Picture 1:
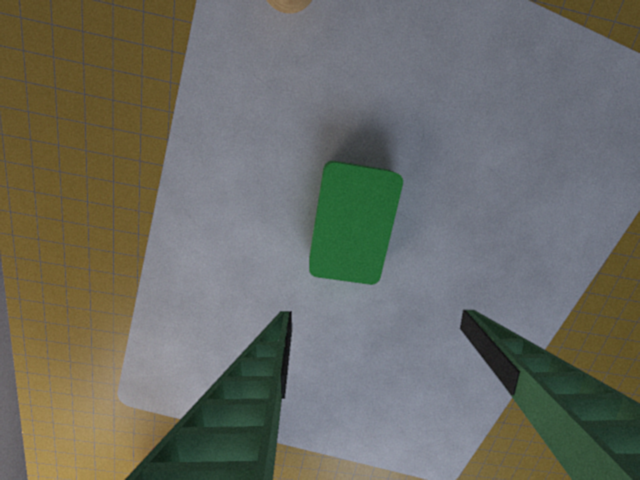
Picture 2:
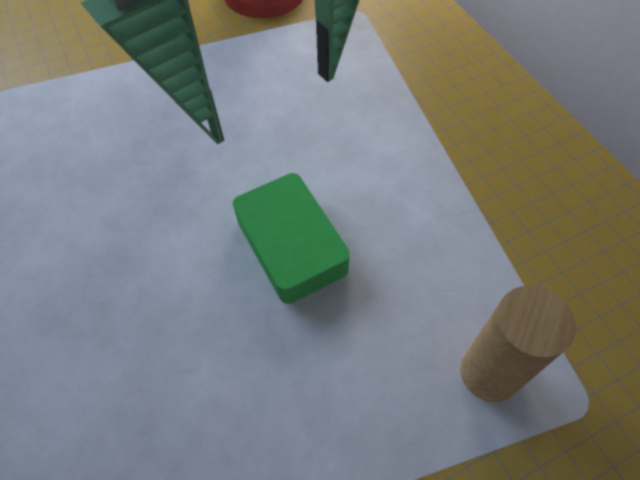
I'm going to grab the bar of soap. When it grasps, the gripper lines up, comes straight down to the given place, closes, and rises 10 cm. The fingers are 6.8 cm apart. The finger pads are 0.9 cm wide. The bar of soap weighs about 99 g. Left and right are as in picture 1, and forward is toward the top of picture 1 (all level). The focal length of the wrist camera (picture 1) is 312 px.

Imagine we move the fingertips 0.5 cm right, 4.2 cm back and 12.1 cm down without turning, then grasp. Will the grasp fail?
Yes
